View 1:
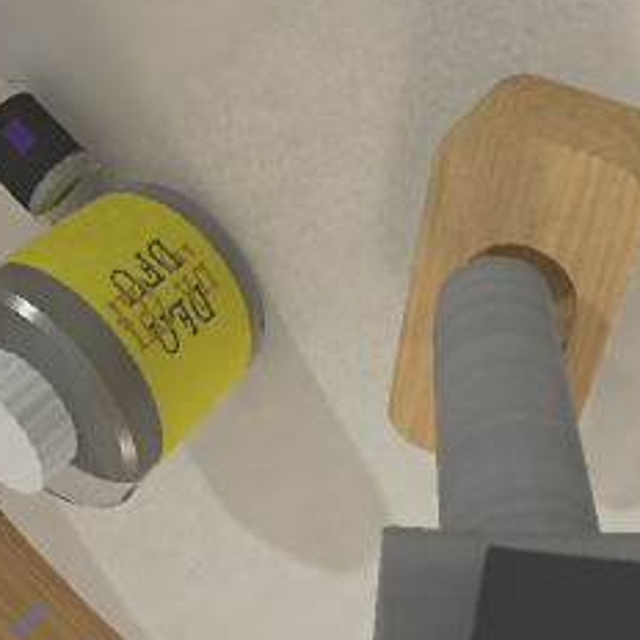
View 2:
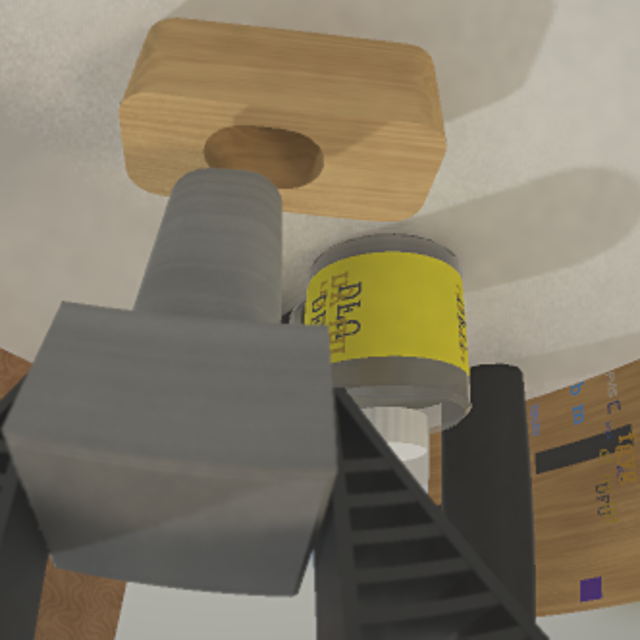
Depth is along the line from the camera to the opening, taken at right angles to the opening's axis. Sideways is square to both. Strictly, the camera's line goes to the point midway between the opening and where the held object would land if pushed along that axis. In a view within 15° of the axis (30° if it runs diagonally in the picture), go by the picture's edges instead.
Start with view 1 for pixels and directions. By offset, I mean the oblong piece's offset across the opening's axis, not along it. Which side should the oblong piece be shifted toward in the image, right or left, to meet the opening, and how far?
Right, 3.0 mm

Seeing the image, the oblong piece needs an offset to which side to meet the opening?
The right

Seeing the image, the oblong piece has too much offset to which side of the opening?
The left

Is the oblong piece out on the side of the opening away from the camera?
No

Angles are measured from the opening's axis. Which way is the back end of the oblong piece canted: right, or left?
It's canted right.

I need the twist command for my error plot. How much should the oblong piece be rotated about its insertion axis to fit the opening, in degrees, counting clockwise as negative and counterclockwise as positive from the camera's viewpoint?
-2°
